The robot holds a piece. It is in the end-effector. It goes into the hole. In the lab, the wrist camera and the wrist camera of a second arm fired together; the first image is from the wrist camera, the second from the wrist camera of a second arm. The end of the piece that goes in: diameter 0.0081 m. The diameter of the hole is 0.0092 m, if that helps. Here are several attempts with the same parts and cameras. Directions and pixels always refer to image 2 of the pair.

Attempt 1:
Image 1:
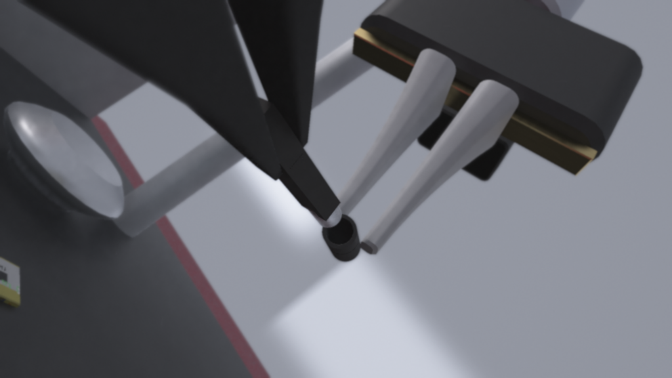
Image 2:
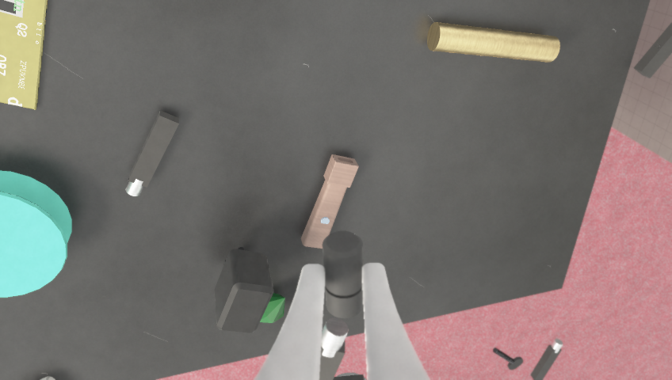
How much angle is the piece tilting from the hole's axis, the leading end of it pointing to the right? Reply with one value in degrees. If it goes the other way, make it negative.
18

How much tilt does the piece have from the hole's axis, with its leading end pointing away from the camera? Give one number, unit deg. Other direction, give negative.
0
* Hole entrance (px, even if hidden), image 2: [344, 303]
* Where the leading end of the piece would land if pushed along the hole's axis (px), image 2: [335, 305]
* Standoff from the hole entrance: 10.5 mm

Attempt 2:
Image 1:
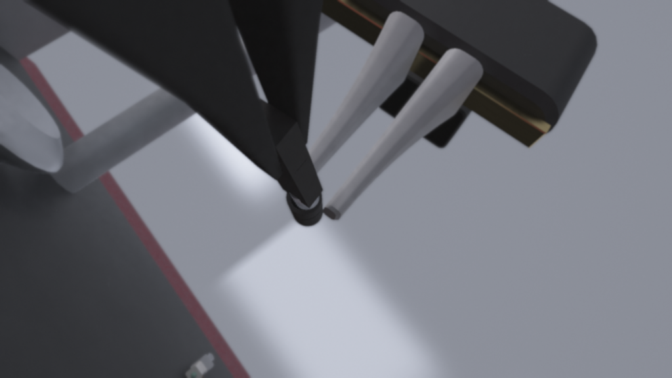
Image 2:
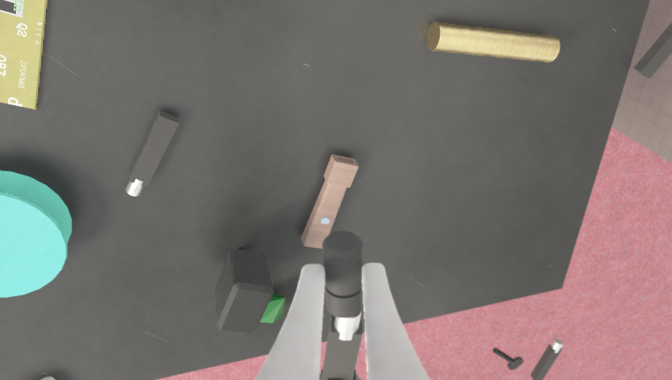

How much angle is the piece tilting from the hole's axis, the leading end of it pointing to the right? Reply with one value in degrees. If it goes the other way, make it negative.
8

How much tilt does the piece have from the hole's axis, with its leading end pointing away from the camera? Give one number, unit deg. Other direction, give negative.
0
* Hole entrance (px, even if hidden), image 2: [344, 303]
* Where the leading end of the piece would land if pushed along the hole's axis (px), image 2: [349, 303]
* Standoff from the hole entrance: 2.4 mm

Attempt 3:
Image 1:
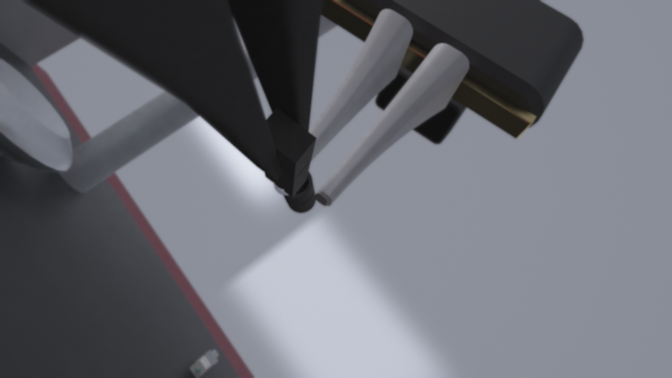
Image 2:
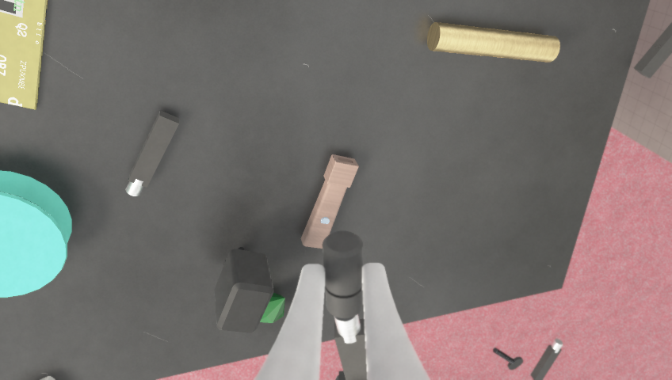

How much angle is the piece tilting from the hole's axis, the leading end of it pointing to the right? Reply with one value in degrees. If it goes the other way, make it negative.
-8

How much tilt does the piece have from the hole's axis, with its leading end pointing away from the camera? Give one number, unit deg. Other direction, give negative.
1
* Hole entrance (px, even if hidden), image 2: [344, 303]
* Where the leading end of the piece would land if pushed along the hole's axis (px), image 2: [344, 295]
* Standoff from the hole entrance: 8.5 mm

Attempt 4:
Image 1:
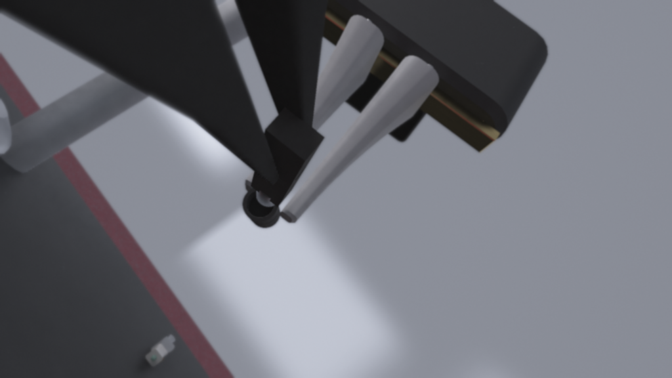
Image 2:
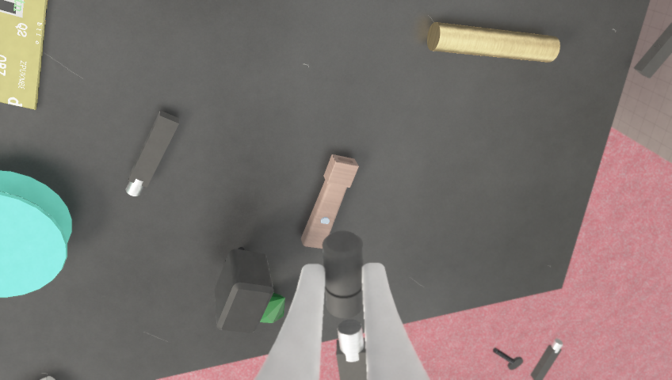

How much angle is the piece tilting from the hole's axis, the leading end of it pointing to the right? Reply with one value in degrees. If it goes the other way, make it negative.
-5

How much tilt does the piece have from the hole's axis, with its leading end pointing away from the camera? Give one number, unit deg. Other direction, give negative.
10
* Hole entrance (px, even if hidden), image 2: [344, 303]
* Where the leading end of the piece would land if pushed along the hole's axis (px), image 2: [349, 312]
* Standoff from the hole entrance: 7.1 mm
